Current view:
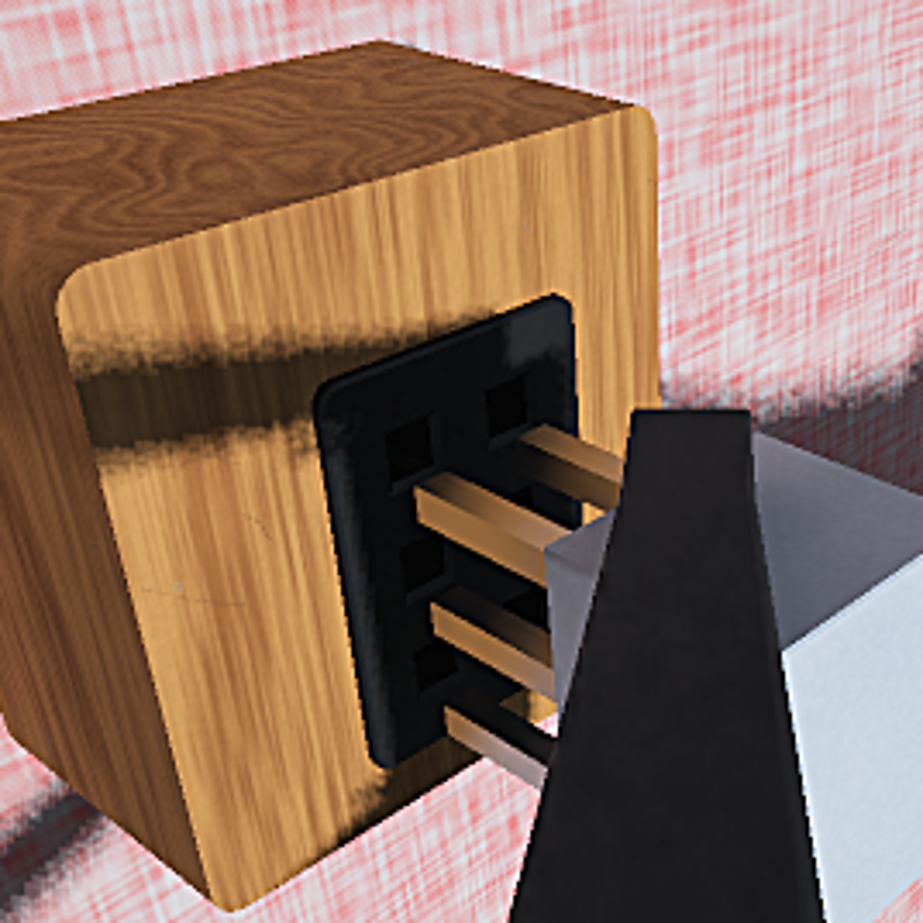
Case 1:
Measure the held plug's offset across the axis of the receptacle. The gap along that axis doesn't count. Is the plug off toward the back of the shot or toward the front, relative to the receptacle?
Toward the front
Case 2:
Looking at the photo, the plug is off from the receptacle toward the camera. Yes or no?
Yes
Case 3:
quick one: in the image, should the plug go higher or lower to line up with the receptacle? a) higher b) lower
a
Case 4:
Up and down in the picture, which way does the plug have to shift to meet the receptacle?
Up
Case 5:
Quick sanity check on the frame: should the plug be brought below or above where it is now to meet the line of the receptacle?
Above
